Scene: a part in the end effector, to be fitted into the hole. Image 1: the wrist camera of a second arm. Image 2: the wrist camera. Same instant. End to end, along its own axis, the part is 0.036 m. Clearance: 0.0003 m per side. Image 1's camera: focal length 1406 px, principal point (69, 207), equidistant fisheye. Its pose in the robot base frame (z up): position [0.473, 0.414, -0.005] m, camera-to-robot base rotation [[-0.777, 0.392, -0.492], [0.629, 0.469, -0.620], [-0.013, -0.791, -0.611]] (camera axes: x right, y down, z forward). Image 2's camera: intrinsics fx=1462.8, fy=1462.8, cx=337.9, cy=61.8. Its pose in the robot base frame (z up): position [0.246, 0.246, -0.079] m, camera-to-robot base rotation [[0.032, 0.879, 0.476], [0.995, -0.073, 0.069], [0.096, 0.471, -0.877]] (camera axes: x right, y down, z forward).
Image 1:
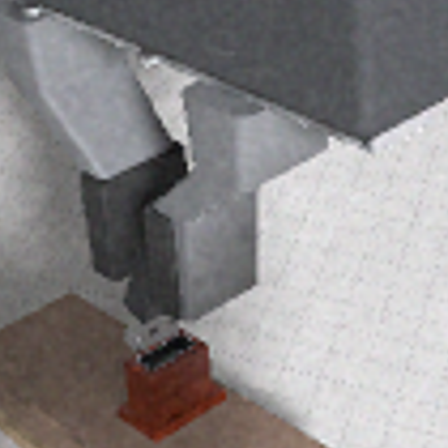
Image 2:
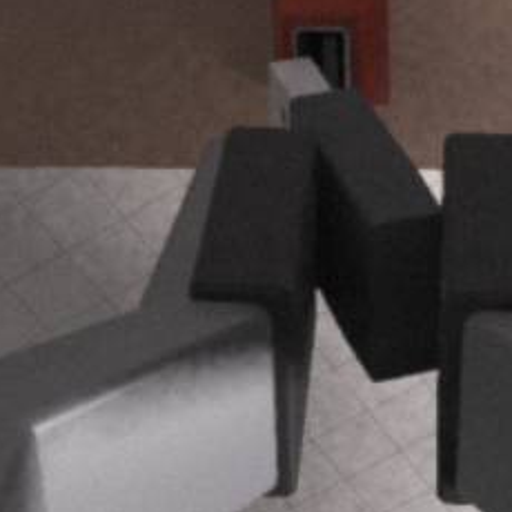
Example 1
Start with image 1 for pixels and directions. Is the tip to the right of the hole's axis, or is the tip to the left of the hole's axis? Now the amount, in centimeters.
0.3 cm left
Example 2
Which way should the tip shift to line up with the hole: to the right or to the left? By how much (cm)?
0.3 cm right
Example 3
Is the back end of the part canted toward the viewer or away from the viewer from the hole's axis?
Toward
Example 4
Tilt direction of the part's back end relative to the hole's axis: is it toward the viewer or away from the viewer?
Toward
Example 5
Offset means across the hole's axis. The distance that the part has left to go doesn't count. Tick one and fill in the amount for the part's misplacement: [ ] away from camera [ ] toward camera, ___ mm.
Away from camera, 2 mm
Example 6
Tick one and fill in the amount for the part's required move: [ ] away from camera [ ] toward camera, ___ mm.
Toward camera, 2 mm
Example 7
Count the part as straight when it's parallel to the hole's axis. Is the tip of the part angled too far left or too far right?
Too far left
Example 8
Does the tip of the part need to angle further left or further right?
Further right
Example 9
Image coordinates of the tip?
(151, 335)
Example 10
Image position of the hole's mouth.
(166, 351)
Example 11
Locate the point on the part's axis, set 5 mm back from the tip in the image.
(155, 321)
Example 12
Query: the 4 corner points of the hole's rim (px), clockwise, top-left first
(136, 360), (180, 334), (196, 343), (152, 369)
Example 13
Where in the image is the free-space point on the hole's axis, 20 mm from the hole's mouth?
(159, 274)
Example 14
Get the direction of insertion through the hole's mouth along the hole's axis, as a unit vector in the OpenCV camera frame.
[0.11, 0.86, 0.51]
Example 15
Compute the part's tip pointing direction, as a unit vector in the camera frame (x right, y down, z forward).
[-0.15, 0.69, 0.71]
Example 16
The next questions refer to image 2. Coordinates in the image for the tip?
(290, 110)
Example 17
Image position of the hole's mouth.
(322, 83)
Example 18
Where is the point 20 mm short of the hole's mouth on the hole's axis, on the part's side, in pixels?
(306, 188)
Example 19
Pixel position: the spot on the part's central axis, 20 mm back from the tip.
(350, 206)
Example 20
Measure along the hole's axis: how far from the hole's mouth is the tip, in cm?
0.3 cm
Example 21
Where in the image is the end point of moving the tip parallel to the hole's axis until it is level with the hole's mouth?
(293, 94)
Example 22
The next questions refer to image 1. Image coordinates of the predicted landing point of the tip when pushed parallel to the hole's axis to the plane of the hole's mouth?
(152, 348)
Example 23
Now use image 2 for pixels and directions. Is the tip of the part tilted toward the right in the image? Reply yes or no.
no
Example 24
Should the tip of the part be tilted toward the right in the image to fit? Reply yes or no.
yes
